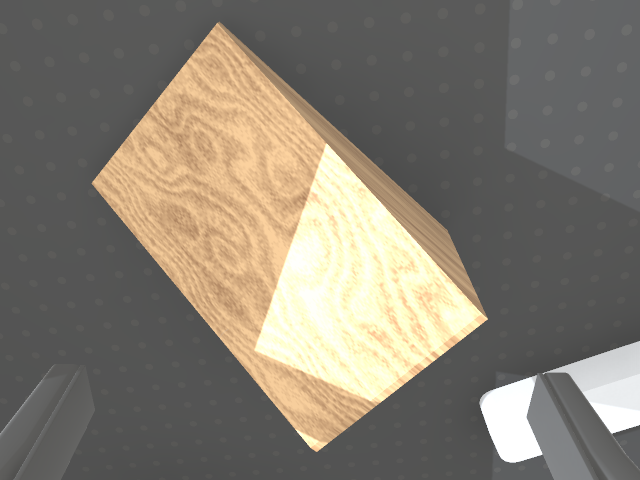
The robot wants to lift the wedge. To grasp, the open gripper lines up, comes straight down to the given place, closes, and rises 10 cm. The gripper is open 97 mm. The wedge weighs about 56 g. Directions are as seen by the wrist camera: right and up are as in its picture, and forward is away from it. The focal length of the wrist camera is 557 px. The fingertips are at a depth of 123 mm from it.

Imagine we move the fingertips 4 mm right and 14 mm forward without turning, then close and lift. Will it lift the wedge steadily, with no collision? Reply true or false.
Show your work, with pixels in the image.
Open fingertips: (131, 372) and (526, 378)
Their height above the table: 30 mm
Way in: clear.
The fingers overlap it by 11 mm from their tips.
They meet a corner or a slope.
That's too steep for friction to hold.
Answer: false
